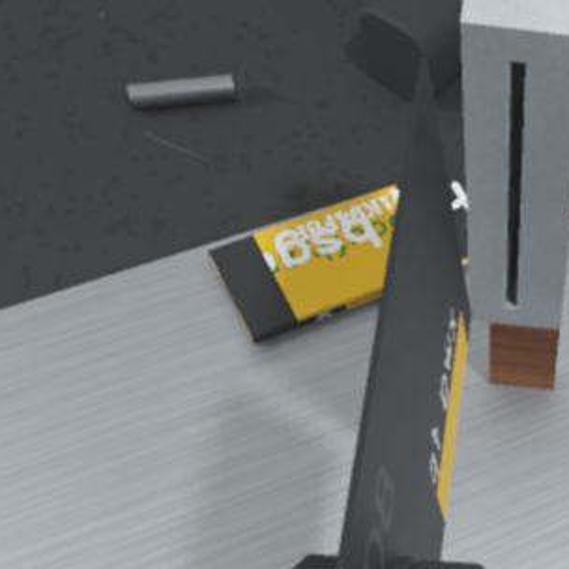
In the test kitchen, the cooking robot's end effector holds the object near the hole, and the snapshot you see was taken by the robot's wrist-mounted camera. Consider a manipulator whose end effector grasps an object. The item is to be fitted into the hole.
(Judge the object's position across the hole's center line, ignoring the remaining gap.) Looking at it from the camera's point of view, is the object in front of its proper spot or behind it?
front
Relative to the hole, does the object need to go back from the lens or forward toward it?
Back from the lens, 5.9 mm.
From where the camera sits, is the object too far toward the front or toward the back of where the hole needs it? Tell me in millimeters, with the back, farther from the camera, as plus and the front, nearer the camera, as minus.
-5.9 mm
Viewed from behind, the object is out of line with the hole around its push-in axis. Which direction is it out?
Counterclockwise
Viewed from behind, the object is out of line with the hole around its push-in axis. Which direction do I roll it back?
Clockwise
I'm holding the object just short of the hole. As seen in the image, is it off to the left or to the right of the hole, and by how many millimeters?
To the left, 9.9 mm
